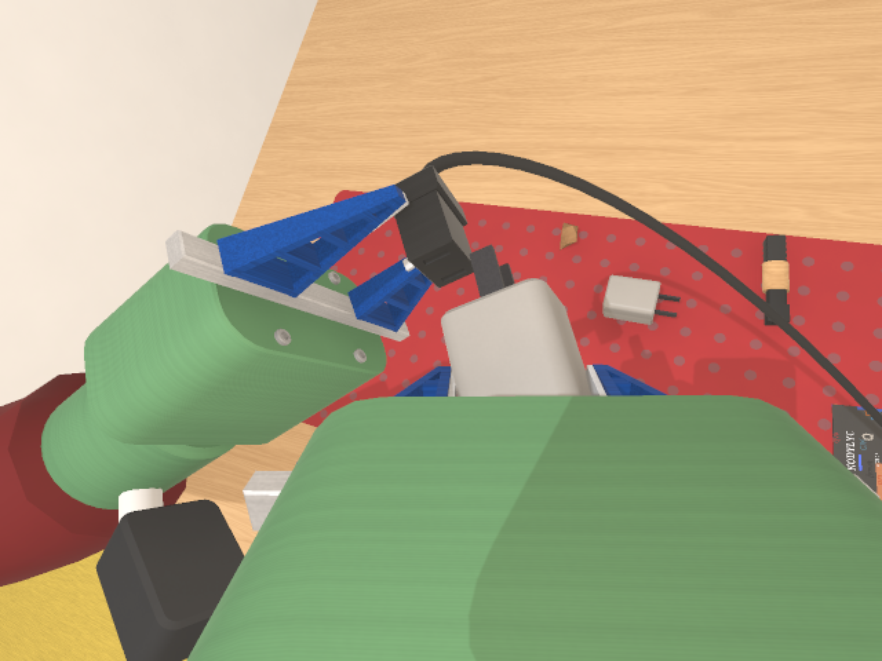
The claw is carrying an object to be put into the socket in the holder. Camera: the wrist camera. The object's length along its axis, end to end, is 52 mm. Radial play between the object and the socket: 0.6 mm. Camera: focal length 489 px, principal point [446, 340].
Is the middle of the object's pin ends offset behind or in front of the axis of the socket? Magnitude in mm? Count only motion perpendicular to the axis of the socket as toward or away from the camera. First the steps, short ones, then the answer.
Tip at [489, 258], socket at [445, 266]
Gap along the axis ≈ 4.1 mm
Pushed straight in, it lands at [485, 246]
Its miss has a component of 5.8 px toward the viewer
Scale that way ≈ 1.84 px/mm
Offset = 5.8 / 1.84 = 3.2 mm
Final answer: in front, 3.2 mm

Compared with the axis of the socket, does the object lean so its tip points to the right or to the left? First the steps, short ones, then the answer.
Tip at [489, 258]
30 mm back along its center line: [519, 364]
If it were straight, that would be at [527, 361]
The difference has a component of 8.5 px to the left
At about 4.13 px/mm, that's 8.5 / 4.13 = 2.1 mm
Its rear end leans asin(2.1 / 30) = 4° that way, so its tip points to the right
Final answer: right

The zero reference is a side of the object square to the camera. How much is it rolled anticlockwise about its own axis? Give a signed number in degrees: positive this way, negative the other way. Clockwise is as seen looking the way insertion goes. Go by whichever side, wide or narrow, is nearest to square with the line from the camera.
14

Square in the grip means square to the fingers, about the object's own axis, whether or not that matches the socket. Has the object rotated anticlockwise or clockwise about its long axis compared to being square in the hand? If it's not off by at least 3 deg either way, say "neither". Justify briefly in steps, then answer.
Across its tip, its midline runs from [479, 263] to [500, 254]
Square in the fingers, that would run from [478, 261] to [501, 256]
So it's rolled about 22° anticlockwise
Final answer: anticlockwise

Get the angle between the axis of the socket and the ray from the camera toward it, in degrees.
61 deg

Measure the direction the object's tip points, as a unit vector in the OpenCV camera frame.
[-0.21, -0.92, 0.34]

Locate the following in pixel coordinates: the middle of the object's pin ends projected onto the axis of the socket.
[449, 279]
